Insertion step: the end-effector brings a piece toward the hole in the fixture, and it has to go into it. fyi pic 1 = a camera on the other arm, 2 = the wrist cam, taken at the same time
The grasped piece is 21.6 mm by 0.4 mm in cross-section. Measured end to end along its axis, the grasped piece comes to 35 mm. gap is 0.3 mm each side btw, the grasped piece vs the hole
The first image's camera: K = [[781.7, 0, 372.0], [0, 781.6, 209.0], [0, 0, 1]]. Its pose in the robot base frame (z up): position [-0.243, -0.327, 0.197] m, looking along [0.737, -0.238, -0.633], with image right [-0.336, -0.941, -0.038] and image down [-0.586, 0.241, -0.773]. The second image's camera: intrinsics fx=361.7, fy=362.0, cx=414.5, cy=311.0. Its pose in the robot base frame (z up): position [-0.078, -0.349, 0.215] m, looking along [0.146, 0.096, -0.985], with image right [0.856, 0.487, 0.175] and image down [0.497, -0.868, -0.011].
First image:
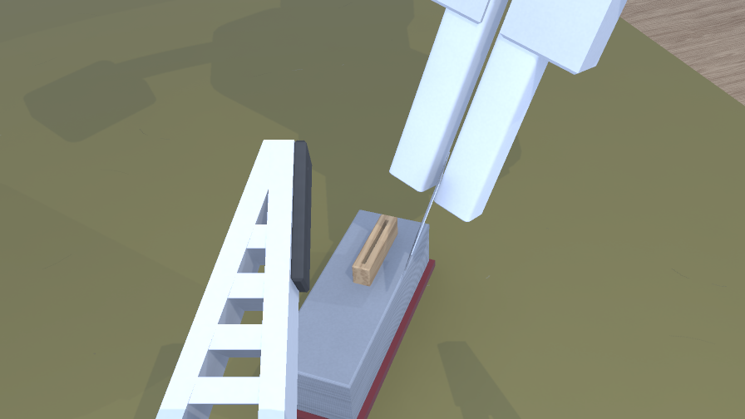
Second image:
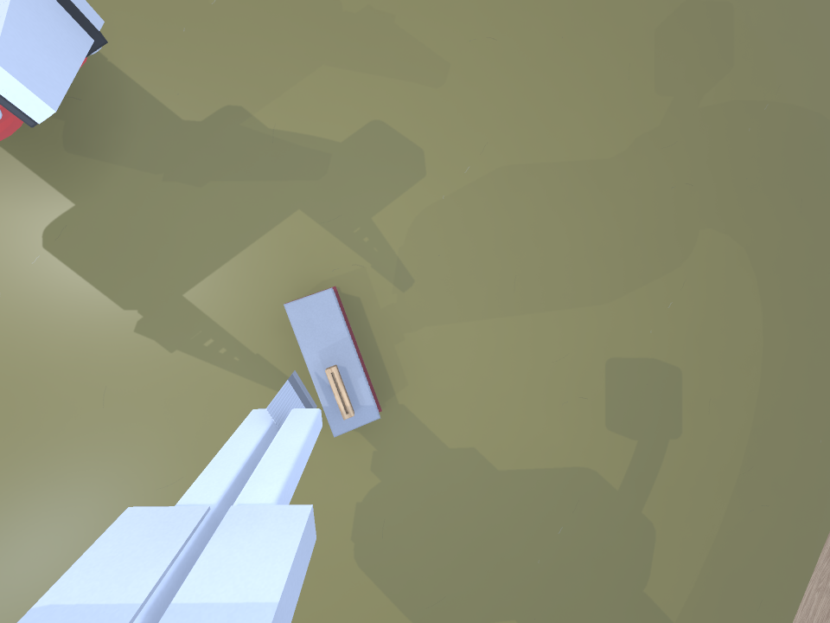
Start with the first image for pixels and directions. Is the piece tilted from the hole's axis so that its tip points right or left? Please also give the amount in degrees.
left, 18.3 deg
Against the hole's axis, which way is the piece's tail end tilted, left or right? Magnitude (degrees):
right, 18.3 deg
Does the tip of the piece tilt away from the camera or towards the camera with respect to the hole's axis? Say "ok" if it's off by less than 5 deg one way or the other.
towards
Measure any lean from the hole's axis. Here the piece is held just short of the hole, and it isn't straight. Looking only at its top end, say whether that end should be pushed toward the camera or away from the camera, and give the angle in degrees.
Toward the camera, 6.3°
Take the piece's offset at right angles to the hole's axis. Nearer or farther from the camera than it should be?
nearer
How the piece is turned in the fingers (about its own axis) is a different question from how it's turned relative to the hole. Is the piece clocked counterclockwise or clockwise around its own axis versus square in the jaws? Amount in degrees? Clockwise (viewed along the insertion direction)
counterclockwise, 24.2 deg
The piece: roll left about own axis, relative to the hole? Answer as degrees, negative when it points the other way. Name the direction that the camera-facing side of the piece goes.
-6.5
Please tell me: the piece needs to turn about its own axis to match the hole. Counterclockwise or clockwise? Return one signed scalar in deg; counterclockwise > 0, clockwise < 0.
-6.5
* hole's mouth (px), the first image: (375, 240)
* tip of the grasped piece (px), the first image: (407, 261)
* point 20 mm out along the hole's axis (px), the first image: (373, 191)
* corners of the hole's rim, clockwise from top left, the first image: (385, 219), (388, 219), (364, 263), (361, 262)
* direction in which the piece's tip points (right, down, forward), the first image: [-0.28, 0.81, 0.52]
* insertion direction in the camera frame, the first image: [0.04, 0.77, 0.63]
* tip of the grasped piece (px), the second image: (305, 388)
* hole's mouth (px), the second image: (339, 393)
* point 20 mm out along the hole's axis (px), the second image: (338, 402)
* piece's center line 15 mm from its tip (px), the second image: (296, 404)
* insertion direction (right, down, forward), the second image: [-0.17, 0.01, 0.98]
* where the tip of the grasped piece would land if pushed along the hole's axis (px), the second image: (306, 387)
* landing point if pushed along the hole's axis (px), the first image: (407, 267)
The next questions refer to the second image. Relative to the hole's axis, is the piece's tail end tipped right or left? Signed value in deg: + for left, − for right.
9.8
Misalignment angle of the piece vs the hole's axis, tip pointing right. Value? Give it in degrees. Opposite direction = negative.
9.8
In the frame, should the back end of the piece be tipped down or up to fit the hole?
up
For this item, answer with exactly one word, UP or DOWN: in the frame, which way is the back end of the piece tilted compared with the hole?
DOWN
